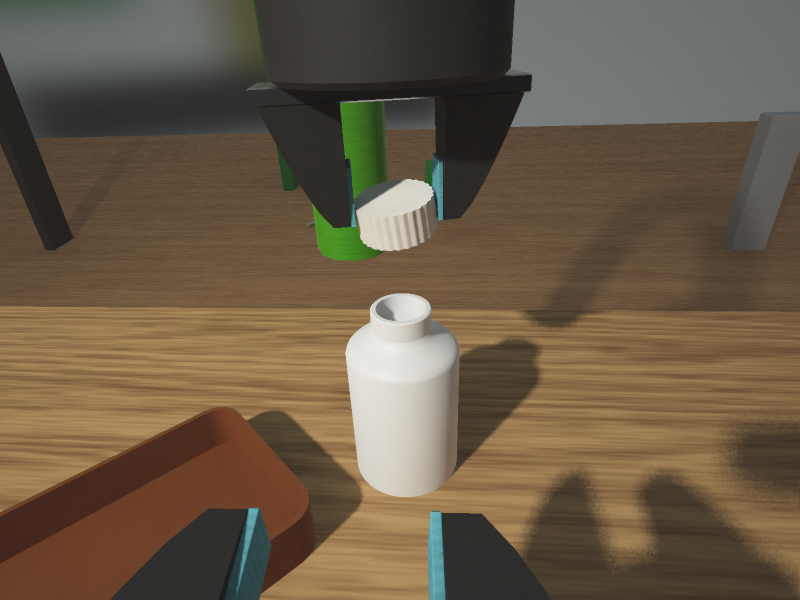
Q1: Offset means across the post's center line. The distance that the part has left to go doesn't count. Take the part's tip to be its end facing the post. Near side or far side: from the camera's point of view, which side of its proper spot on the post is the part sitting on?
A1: Far side

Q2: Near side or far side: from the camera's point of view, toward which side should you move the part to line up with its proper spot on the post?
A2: Near side

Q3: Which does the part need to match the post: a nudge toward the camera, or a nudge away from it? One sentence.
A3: It needs a nudge toward the camera.

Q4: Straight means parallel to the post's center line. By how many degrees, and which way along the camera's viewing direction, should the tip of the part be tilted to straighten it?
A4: 8° toward the camera

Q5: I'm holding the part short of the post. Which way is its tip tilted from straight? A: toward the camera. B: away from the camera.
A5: B

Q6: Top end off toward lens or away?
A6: toward

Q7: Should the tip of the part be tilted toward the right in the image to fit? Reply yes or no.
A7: no

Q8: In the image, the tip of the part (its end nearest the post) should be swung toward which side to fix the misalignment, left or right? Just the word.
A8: left
